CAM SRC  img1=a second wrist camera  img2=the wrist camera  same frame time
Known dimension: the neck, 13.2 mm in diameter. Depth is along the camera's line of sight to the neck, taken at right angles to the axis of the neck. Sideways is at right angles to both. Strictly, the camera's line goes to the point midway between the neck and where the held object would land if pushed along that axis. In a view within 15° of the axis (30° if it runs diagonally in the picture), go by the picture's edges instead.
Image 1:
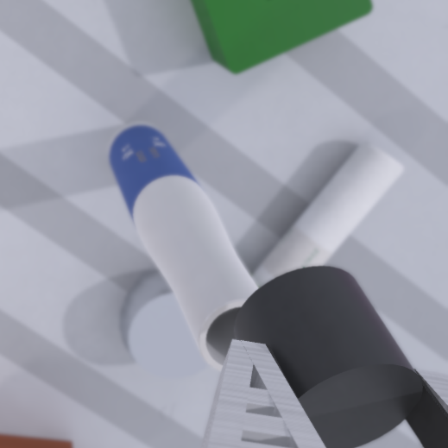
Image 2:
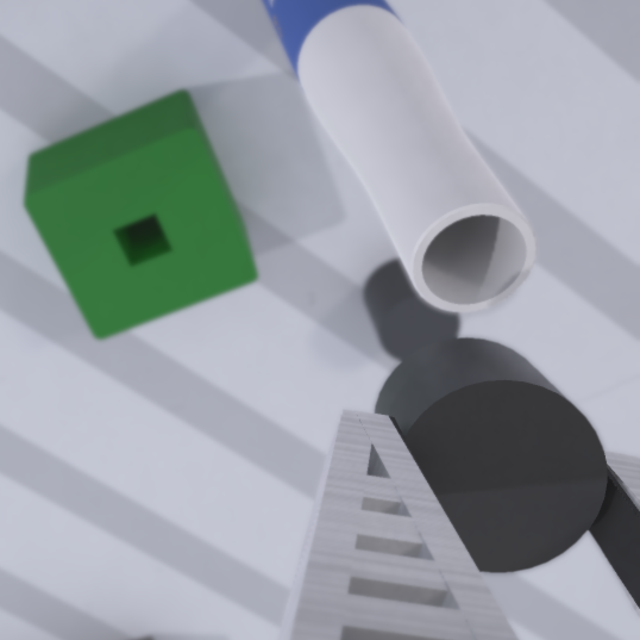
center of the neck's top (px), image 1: [240, 337]
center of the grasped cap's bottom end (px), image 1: [295, 312]
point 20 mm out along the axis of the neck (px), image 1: [278, 406]
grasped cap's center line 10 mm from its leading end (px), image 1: [326, 367]
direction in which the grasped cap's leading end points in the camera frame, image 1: [-0.16, -0.69, 0.71]
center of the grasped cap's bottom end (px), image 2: [462, 421]
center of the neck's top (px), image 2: [473, 260]
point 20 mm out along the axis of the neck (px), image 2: [538, 368]
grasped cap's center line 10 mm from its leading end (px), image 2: [482, 452]
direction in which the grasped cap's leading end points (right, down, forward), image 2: [0.15, -0.21, 0.96]
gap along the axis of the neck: 14 mm
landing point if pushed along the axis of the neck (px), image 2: [427, 346]
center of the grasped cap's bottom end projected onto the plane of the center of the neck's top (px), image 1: [267, 273]
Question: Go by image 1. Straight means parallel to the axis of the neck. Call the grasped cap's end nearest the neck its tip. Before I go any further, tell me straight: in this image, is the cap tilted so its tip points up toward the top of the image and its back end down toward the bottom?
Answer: Yes
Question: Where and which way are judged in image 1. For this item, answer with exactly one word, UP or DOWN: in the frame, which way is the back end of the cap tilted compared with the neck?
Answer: DOWN
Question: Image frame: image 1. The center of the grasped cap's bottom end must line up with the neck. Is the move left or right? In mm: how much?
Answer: 3 mm left
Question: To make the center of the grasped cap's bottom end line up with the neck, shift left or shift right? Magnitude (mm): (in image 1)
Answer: 3 mm left
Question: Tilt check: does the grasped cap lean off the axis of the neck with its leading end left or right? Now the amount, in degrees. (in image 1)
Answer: 8 degrees left
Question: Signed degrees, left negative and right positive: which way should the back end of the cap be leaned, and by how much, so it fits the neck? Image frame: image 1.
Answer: -8°
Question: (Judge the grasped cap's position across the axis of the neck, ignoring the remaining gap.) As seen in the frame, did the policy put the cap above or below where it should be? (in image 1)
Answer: Above
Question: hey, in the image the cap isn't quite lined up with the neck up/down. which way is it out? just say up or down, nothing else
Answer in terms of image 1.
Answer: up
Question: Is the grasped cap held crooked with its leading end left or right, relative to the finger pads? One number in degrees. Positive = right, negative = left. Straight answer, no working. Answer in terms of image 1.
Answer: -12
